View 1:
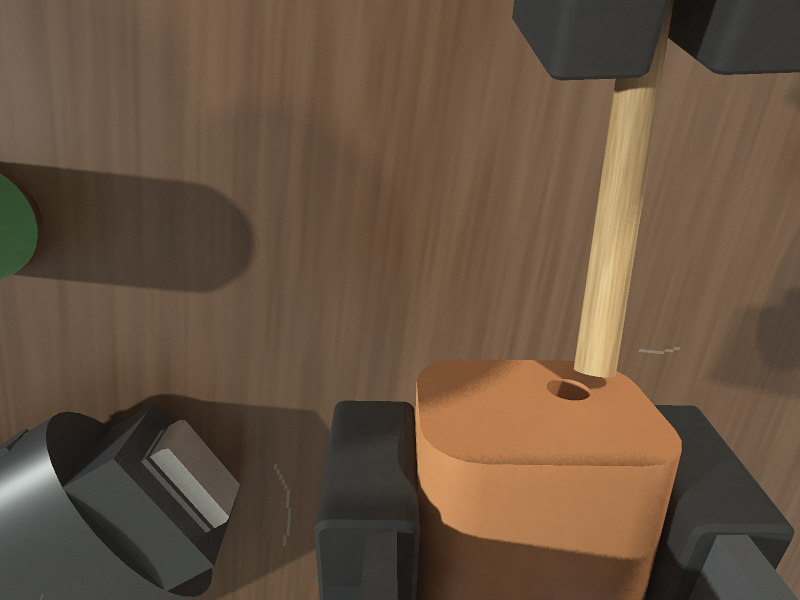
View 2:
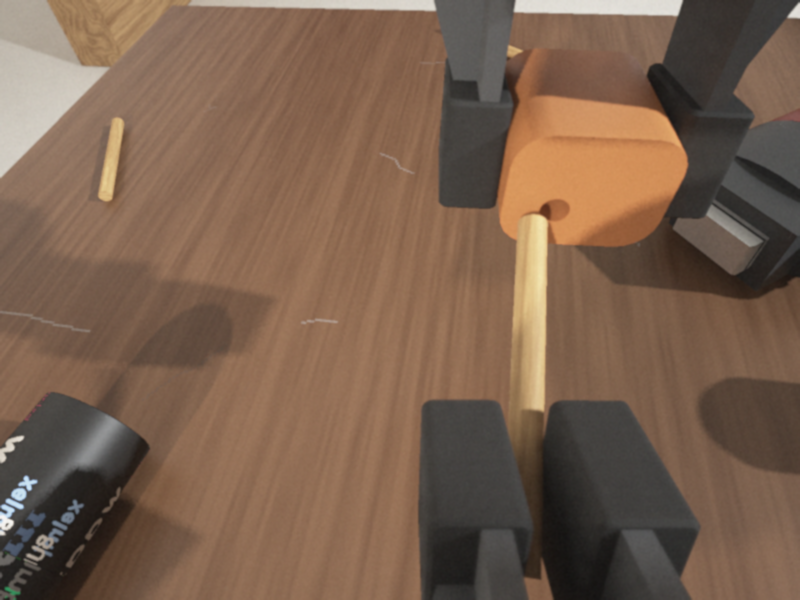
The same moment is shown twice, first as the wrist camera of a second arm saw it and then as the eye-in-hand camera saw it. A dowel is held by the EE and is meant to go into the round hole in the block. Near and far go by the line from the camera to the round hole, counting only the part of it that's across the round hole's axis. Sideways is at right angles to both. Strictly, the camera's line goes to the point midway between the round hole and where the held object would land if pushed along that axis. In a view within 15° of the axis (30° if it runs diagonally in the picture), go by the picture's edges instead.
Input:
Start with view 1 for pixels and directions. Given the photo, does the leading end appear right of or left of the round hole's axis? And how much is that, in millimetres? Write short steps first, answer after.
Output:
Leading end at [594, 371], round hole at [568, 389]
Gap along the axis ≈ 1.4 mm
Pushed straight in, it lands at [592, 382]
Its miss has a component of 23.0 px right
Scale that way ≈ 9.43 px/mm
Offset = 23.0 / 9.43 = 2.4 mm
=> 2.4 mm right
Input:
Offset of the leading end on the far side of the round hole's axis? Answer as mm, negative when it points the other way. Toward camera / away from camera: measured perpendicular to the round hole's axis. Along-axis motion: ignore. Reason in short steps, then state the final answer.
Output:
View 1: leading end at [594, 371], round hole at [568, 389]
View 2: leading end at [532, 223], round hole at [554, 210]
Let g be the gap along the axis, d the offset away from view 1's camera, and s the offset to the right in view 1
s ≈ 2.4 mm
In view 1 it looks 2.5 mm out along the axis: 0.88 g + 0.47 d - 0.01 s = 2.5
In view 2 it looks -3.6 mm across the axis (right is positive): -0.7 d - 0.72 s = -3.6
Solving: g = 1.4 mm, d = 2.7 mm
=> 2.7
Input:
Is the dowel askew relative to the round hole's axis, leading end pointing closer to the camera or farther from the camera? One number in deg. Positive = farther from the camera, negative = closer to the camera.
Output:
-14
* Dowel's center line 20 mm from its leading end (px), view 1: [621, 193]
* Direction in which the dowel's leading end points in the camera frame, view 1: [-0.10, 0.99, 0.12]
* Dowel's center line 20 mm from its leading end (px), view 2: [528, 340]
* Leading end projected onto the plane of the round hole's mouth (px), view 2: [531, 217]
